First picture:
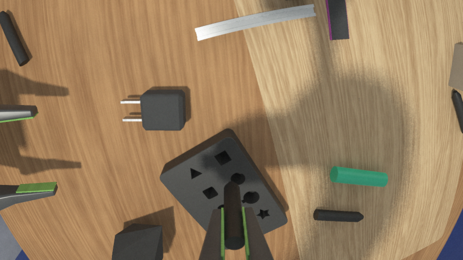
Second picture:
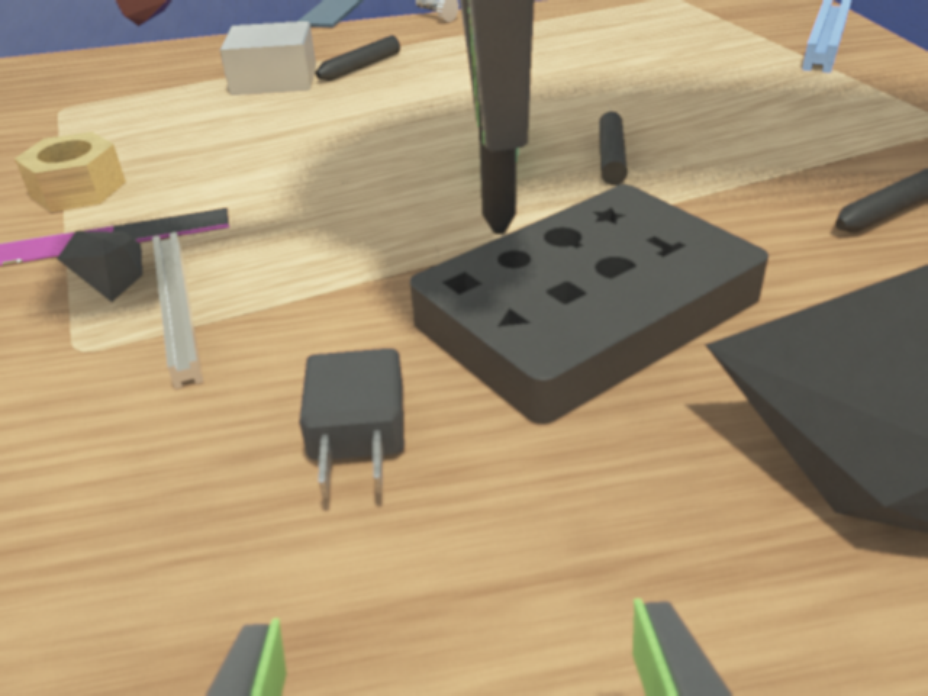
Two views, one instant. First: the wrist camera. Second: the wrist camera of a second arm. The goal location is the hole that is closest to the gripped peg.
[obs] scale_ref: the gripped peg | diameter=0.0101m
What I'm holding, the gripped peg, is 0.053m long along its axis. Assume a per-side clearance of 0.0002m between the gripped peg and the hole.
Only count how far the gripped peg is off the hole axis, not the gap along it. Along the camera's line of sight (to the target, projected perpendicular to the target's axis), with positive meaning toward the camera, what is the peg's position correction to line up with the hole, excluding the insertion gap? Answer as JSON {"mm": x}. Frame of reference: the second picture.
{"mm": -5}

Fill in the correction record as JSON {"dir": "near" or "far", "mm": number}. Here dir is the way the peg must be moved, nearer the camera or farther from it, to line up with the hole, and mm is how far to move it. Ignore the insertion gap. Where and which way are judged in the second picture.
{"dir": "far", "mm": 5}

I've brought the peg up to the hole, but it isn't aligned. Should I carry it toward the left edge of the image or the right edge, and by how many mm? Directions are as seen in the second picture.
The right edge, 4 mm

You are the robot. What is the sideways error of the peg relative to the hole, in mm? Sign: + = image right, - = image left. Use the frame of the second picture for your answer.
-4 mm
